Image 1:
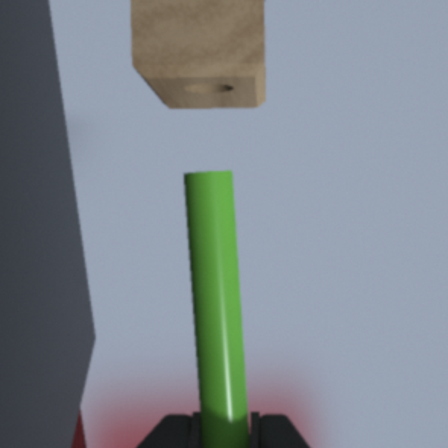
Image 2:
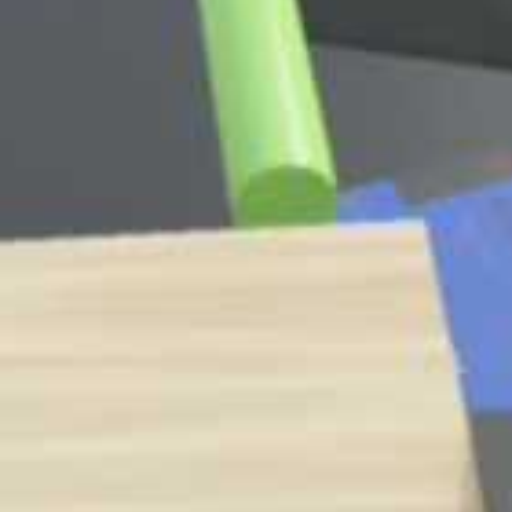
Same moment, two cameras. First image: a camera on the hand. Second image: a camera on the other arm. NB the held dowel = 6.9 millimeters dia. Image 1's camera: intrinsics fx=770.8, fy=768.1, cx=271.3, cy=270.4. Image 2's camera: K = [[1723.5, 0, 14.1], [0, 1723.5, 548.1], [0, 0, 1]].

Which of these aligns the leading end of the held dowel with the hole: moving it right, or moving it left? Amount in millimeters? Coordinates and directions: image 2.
2.9 mm left
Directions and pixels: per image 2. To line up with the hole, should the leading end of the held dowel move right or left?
Left
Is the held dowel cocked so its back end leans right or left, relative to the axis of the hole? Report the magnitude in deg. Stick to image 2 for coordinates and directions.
2 deg left
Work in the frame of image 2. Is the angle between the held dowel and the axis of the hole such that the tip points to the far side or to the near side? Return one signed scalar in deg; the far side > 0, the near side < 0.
3
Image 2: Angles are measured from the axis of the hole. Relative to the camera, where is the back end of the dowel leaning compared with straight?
Toward the camera
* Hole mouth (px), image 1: x=208, y=88
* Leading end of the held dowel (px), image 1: x=207, y=172
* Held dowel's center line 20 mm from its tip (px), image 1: x=217, y=312
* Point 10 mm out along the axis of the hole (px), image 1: x=210, y=158
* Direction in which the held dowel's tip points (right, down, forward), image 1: [-0.06, -0.99, -0.10]
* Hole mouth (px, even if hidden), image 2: x=250, y=325
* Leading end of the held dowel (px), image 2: x=284, y=207
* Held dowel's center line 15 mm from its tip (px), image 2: x=260, y=78
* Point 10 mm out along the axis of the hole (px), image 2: x=242, y=228
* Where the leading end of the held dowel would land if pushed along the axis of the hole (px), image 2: x=298, y=325
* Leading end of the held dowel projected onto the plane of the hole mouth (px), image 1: x=206, y=84
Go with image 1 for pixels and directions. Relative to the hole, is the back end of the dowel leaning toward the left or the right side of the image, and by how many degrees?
Toward the right side, 3 degrees
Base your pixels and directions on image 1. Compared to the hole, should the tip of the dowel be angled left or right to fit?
Right.
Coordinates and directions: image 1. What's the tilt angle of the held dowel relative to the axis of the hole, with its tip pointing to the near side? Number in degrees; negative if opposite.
3
